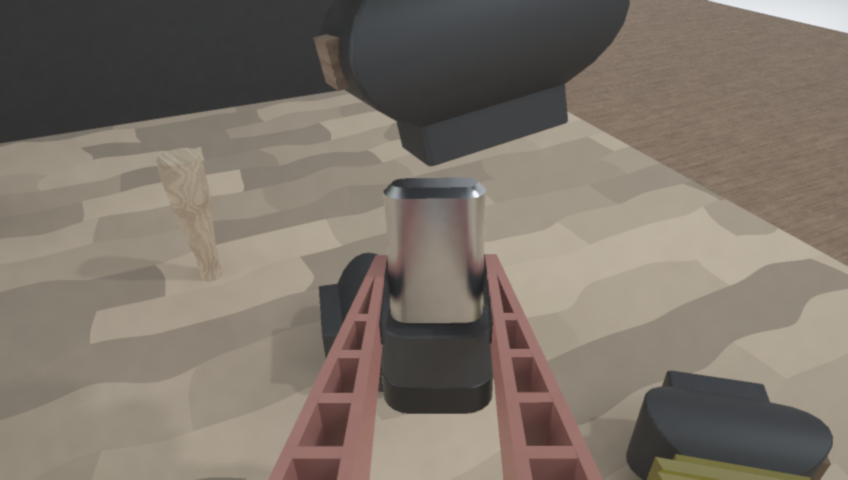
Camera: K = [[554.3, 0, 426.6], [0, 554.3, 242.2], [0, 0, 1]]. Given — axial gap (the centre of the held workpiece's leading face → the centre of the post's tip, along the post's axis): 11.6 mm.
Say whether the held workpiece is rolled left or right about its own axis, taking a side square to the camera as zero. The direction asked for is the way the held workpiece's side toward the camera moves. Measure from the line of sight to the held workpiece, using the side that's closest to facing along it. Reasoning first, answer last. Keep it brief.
Across its leading end, its midline runs from (414, 156) to (547, 114)
Square to the camera, that would run from (410, 148) to (557, 121)
So it's rolled about 23° right
Final answer: Right
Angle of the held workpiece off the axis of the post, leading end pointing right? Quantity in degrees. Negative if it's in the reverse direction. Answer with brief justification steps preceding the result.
Leading end at (482, 135)
20 mm back along its center line: (468, 45)
If it were straight, that would be at (485, 43)
The difference has a component of 16.9 px left
At about 4.73 px/mm, that's 16.9 / 4.73 = 3.6 mm
Its rear end leans asin(3.6 / 20) = 10° that way, so its leading end points right
Final answer: 10
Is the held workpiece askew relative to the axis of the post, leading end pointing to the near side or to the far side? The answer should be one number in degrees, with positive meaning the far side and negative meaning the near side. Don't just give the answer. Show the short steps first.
Leading end at (482, 135)
20 mm back along its center line: (468, 45)
If it were straight, that would be at (485, 43)
The difference has a component of 0.1 px to the near side
At about 0.69 px/mm, that's 0.1 / 0.69 = 0.1 mm
Its rear end leans asin(0.1 / 20) = 0° that way
Final answer: 0
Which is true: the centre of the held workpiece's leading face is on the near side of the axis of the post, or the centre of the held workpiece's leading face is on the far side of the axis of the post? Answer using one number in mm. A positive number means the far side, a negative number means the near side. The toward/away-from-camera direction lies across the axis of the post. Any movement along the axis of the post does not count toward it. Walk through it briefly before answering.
Leading end at (482, 135), post at (434, 182)
Gap along the axis ≈ 11.6 mm
Pushed straight on, it lands at (481, 182)
Its miss has a component of 0.4 px to the near side
Scale that way ≈ 1.53 px/mm
Offset = 0.4 / 1.53 = 0.3 mm
Final answer: -0.3
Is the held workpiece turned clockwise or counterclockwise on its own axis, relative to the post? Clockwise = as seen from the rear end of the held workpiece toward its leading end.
Counterclockwise
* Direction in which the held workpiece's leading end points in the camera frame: [0.20, 0.87, 0.45]
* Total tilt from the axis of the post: 10°
